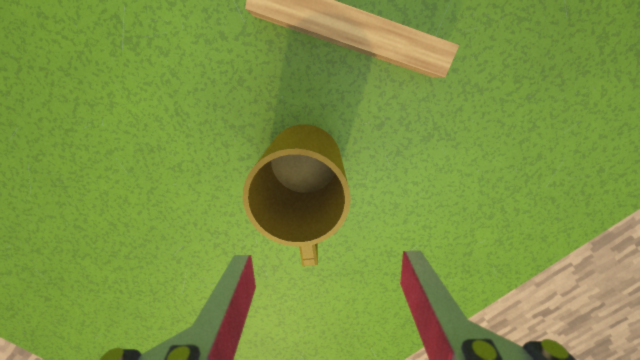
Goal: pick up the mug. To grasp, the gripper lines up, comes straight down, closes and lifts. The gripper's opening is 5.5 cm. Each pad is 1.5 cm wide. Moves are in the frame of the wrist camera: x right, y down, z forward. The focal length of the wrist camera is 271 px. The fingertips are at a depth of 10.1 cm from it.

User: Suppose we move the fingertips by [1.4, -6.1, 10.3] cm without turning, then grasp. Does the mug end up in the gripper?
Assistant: No.

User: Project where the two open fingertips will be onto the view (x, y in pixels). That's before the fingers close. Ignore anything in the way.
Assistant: [306, 145] and [379, 142]

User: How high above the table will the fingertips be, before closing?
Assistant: 4.6 cm

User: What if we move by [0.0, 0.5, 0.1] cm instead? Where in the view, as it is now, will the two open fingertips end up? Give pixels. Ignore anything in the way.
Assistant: [254, 282] and [400, 279]

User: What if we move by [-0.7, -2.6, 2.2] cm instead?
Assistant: [251, 198] and [372, 194]

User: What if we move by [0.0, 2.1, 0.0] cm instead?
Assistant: [253, 327] and [401, 323]

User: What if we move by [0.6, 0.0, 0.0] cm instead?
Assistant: [268, 271] and [416, 267]

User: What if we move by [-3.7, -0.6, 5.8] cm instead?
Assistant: [214, 227] and [307, 224]

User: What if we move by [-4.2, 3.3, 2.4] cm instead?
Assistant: [174, 324] and [293, 322]

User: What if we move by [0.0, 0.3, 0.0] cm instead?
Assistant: [253, 279] and [401, 276]

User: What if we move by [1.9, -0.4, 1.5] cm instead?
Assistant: [306, 251] and [435, 247]
